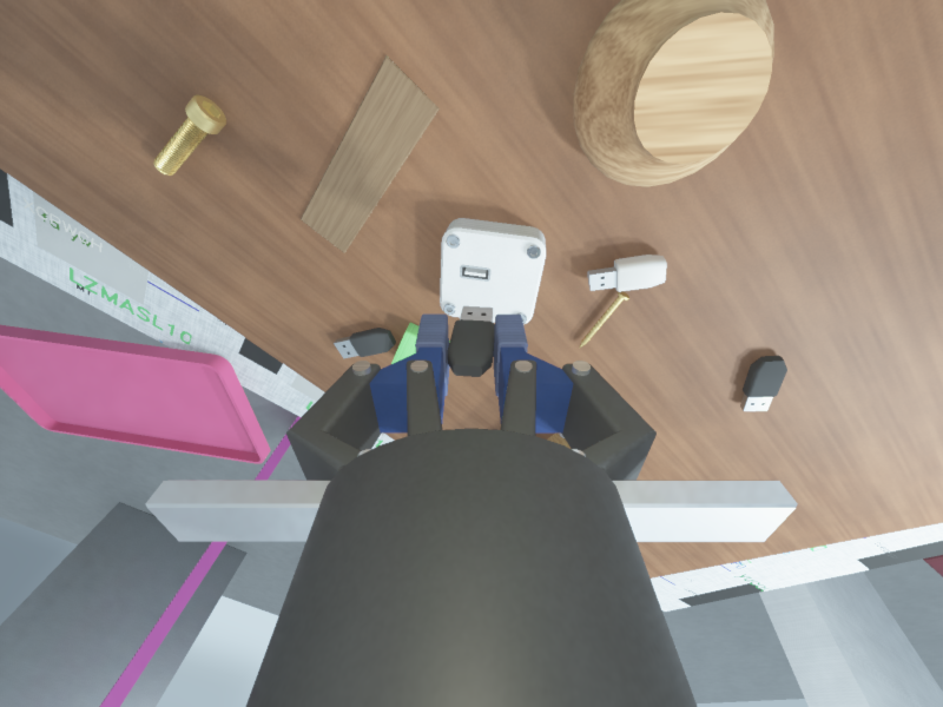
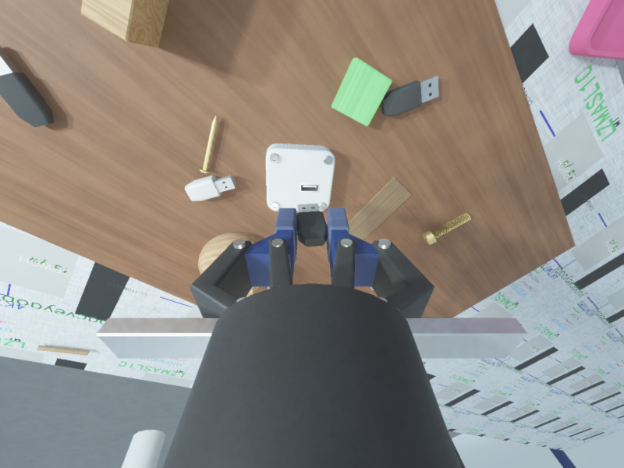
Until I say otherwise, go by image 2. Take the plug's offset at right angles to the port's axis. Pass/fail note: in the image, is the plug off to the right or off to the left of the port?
Off to the left
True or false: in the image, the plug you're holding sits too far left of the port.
True
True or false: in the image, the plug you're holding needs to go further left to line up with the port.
False
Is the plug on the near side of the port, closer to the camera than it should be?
Yes
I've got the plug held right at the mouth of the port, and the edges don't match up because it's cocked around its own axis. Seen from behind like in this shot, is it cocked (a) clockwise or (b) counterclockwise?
b
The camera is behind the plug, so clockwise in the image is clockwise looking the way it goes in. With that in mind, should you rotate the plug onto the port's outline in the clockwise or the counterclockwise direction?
Rotate it in the clockwise direction.
